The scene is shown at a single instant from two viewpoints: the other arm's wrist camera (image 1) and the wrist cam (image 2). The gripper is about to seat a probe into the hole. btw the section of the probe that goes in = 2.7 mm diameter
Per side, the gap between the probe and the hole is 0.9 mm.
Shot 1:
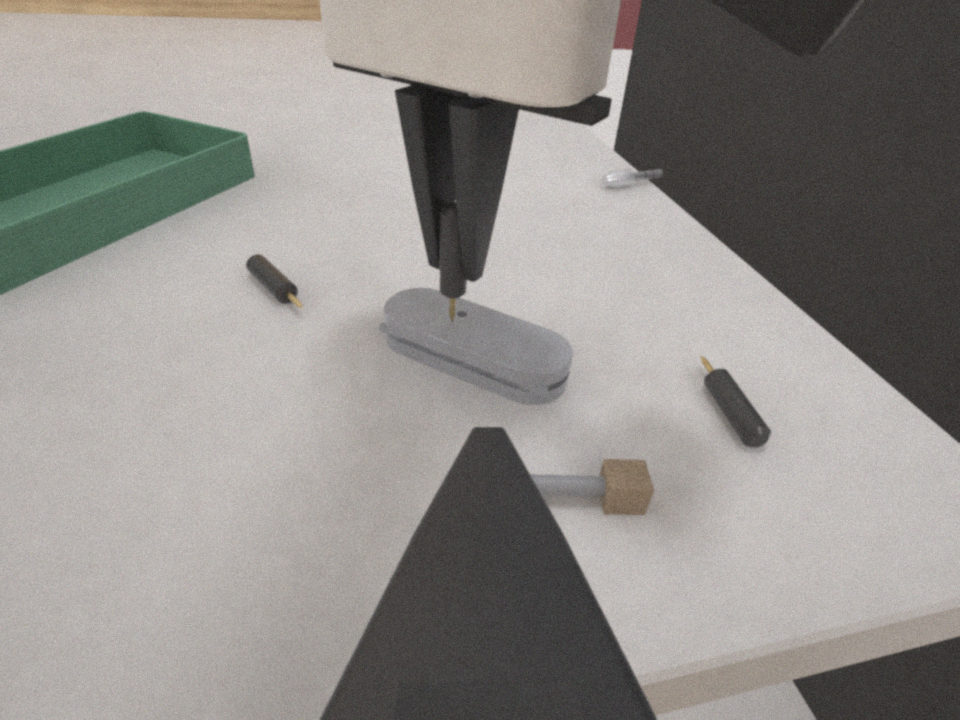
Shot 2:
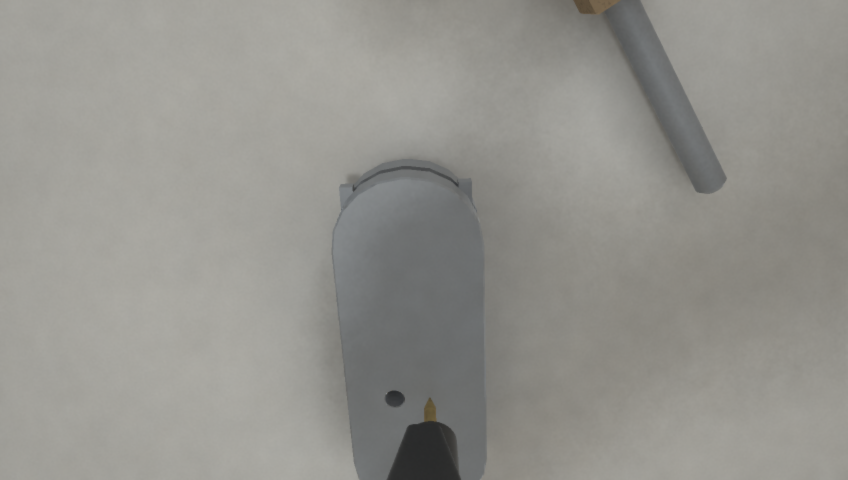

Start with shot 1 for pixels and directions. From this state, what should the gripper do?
Move the probe 4.3 mm to the right and 7.3 mm further from the camera. Then push it straight in.
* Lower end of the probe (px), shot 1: [452, 322]
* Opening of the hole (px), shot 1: [462, 313]
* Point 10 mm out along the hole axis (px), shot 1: [462, 294]
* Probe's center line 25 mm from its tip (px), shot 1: [453, 272]
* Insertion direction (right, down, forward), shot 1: [-0.06, 0.79, 0.61]
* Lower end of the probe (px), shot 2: [429, 398]
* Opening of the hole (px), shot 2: [394, 399]
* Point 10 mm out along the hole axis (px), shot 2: [392, 425]
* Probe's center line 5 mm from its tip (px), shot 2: [430, 410]
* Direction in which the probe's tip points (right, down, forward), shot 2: [0.00, -0.35, 0.94]
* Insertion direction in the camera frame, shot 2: [0.00, -0.35, 0.94]
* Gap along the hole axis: 0.2 mm
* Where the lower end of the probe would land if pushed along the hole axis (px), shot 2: [429, 397]
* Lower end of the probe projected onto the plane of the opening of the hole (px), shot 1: [452, 322]
